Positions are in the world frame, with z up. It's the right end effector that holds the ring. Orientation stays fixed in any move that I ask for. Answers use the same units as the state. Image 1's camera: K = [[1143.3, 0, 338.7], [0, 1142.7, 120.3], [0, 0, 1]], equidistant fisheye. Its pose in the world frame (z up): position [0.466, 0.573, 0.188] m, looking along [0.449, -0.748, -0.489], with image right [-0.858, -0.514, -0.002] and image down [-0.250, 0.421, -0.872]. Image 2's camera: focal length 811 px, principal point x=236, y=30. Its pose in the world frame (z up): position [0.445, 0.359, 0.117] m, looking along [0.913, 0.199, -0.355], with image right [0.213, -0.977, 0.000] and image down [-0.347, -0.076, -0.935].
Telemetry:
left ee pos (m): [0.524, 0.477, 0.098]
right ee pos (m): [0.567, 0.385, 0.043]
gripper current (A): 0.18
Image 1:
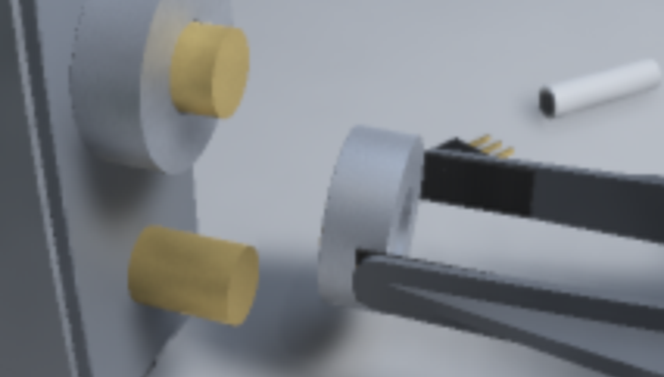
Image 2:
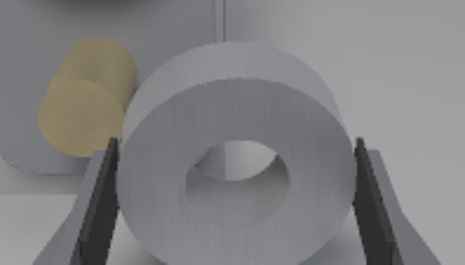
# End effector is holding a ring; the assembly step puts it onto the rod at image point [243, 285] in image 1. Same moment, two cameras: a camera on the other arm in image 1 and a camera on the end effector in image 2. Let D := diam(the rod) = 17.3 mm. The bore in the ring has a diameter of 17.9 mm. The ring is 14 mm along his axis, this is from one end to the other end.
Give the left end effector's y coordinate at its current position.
0.477
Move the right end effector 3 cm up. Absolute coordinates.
[0.567, 0.385, 0.073]
